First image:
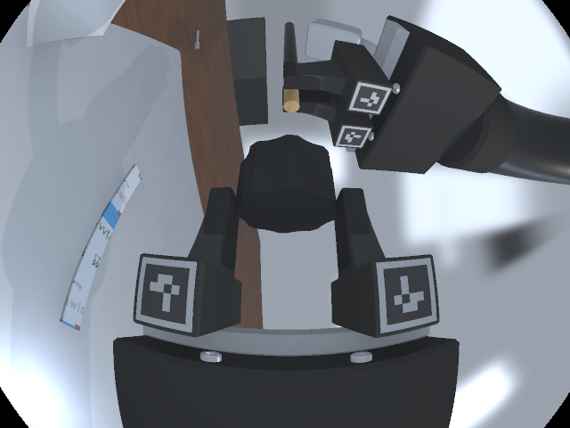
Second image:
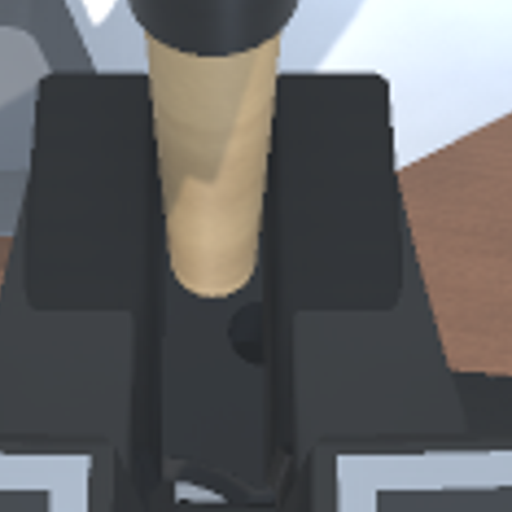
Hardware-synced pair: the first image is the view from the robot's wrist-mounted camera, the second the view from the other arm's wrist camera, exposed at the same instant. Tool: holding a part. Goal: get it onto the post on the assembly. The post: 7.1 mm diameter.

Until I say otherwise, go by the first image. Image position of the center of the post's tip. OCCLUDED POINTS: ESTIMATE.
(291, 106)
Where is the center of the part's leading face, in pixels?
(286, 167)
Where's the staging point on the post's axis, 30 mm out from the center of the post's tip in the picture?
(292, 159)
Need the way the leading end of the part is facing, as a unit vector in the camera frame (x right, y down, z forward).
[0.00, -0.91, 0.42]
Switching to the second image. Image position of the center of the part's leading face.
(261, 332)
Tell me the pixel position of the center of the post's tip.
(213, 255)
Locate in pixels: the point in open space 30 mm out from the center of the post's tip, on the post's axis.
(213, 348)
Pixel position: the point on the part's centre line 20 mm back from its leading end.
(245, 373)
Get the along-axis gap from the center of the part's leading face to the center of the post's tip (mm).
30 mm
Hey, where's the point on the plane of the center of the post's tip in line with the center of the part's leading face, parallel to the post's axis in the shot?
(277, 235)
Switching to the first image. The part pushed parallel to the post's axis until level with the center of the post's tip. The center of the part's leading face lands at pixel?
(286, 115)
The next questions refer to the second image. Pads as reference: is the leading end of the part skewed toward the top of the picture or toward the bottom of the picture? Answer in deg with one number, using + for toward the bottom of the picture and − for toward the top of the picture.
0
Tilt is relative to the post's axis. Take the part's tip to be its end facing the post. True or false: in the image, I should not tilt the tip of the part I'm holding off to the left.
False
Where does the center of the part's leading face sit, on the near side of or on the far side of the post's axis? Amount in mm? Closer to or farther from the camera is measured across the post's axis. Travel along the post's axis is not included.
far side, 2 mm
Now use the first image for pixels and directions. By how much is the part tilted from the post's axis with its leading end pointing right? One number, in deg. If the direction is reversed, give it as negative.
0
